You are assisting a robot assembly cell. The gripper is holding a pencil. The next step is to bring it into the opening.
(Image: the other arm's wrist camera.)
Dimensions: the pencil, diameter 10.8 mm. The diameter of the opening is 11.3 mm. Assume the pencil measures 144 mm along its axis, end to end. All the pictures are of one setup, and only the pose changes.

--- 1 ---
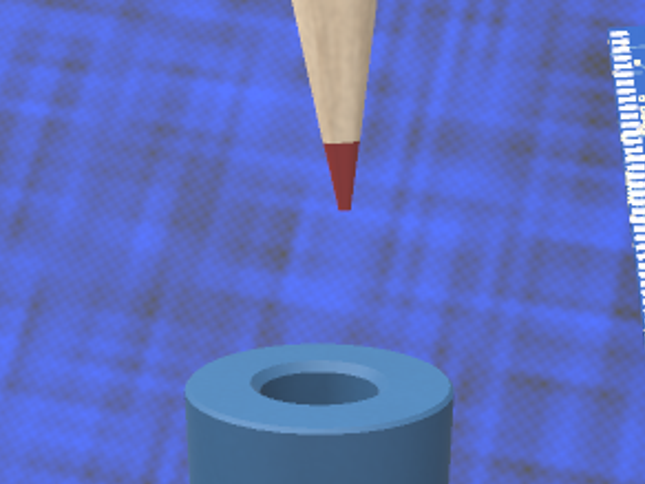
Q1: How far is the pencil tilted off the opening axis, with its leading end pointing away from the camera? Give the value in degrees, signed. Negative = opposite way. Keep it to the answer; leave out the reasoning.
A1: -2

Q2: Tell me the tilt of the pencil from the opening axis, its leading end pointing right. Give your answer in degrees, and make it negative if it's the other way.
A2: 3

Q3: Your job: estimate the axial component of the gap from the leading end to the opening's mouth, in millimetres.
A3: 15.8 mm

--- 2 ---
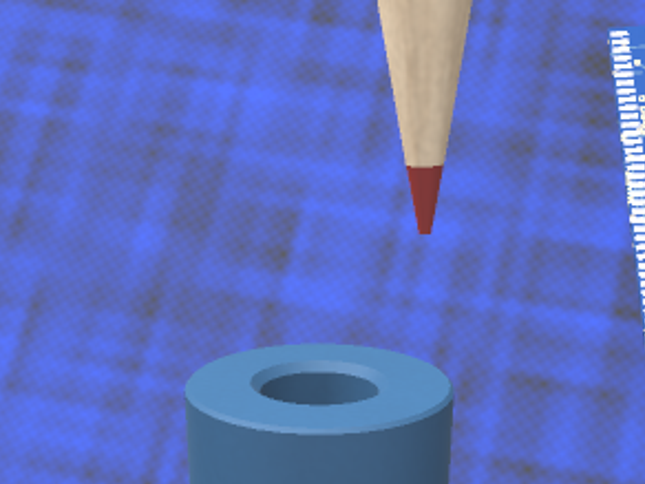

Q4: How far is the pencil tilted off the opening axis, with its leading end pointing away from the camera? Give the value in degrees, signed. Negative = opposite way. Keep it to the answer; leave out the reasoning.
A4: 0

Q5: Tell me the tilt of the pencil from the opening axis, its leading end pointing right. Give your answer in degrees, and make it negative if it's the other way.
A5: 3

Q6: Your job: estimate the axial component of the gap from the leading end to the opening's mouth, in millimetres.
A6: 14.3 mm

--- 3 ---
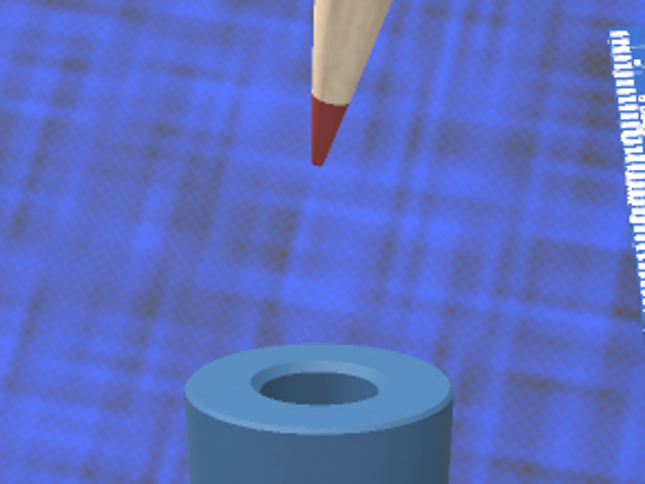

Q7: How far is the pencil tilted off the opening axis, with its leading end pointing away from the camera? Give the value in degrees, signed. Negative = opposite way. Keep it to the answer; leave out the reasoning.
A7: 16

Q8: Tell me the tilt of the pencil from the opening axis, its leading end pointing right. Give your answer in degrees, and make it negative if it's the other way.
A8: -11

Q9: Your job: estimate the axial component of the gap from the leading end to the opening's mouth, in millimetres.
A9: 20.1 mm

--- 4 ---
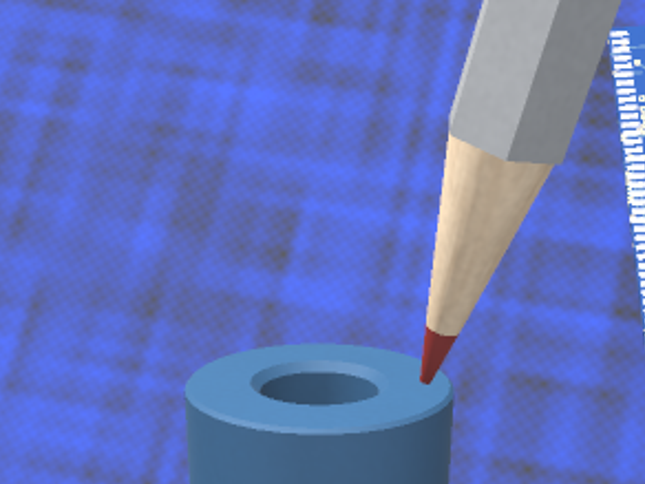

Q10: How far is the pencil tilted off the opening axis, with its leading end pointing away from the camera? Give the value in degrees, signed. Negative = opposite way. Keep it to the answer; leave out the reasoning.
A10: 11

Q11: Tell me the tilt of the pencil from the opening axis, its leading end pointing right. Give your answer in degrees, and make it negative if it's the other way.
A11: -13

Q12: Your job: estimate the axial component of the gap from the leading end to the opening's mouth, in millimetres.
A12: 0.3 mm

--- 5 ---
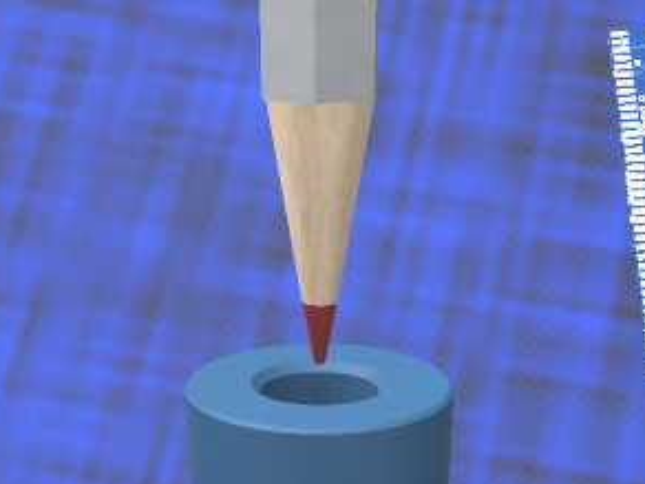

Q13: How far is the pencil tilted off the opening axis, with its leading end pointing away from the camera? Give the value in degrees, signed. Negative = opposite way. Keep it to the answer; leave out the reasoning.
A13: 0

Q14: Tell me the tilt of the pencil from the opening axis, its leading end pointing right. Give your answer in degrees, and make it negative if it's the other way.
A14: 0

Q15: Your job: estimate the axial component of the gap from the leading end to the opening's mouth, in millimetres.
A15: 1.9 mm

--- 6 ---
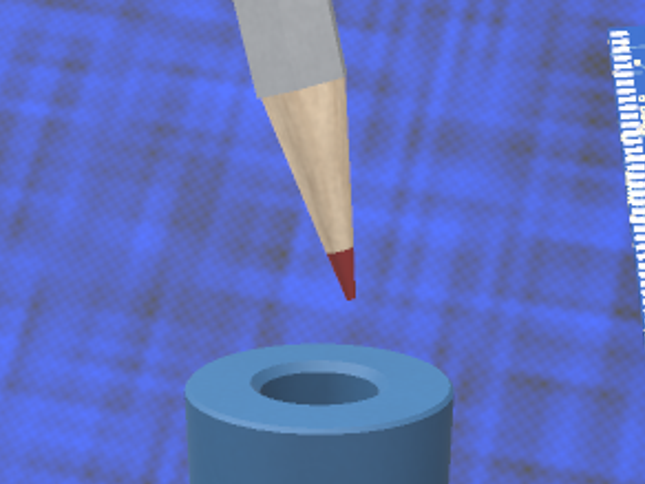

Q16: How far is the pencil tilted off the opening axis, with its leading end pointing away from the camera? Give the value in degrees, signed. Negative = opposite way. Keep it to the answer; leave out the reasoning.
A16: -1

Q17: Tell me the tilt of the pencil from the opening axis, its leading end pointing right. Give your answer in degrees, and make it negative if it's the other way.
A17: 14

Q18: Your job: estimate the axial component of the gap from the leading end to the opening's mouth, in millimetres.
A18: 1.4 mm

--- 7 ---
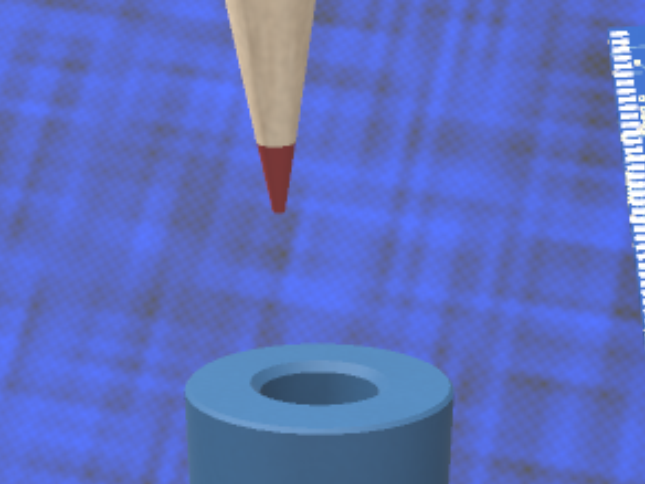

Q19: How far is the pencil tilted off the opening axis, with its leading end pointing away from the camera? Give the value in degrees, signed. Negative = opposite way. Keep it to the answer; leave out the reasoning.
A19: 9

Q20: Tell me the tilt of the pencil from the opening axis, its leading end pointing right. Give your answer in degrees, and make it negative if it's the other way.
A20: 1

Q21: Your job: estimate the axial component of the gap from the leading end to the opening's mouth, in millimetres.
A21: 16.6 mm

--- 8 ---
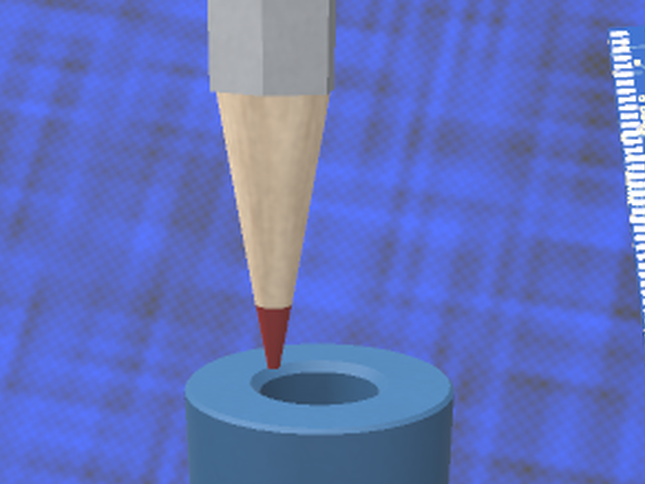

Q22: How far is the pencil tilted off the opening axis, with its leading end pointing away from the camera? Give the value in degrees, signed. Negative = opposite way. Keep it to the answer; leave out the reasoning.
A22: 0

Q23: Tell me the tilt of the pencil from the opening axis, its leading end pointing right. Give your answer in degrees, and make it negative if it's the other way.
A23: -1

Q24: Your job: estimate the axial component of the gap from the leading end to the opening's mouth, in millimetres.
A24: 2.8 mm
